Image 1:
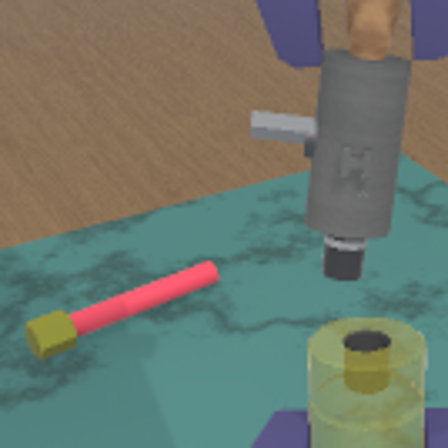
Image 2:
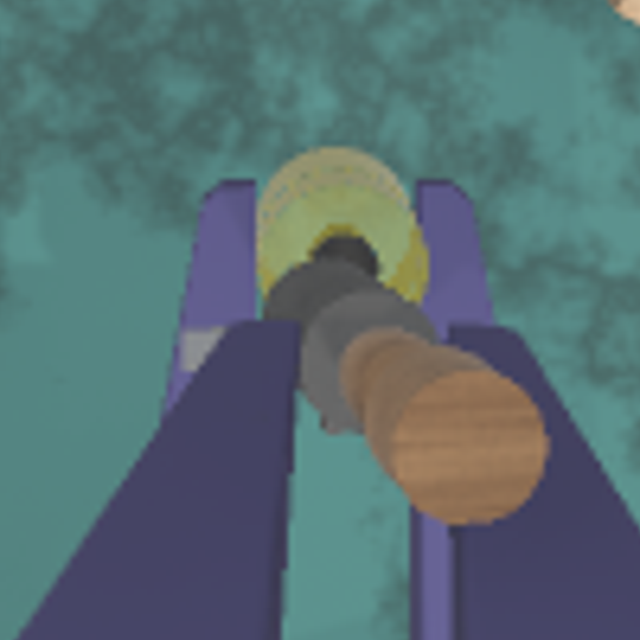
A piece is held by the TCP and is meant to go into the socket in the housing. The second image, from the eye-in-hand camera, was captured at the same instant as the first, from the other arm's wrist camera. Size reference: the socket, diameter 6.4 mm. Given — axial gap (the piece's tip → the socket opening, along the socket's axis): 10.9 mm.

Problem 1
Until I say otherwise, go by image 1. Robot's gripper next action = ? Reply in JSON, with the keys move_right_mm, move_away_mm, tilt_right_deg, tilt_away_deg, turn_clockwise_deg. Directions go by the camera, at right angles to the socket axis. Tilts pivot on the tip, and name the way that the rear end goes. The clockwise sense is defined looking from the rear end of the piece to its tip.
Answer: {"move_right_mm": 3.3, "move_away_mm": 1.5, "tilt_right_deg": -7, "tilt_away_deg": -5, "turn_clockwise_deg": 0}
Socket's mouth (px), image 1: (366, 340)
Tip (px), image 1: (341, 274)
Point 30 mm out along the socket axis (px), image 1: (365, 135)
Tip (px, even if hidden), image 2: (312, 311)
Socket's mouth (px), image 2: (343, 269)
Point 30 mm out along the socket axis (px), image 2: (359, 345)
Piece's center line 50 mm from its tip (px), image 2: (424, 409)
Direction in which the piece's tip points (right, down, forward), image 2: [-0.16, -0.06, 0.99]
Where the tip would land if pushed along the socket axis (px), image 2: (309, 285)
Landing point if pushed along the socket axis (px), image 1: (343, 346)
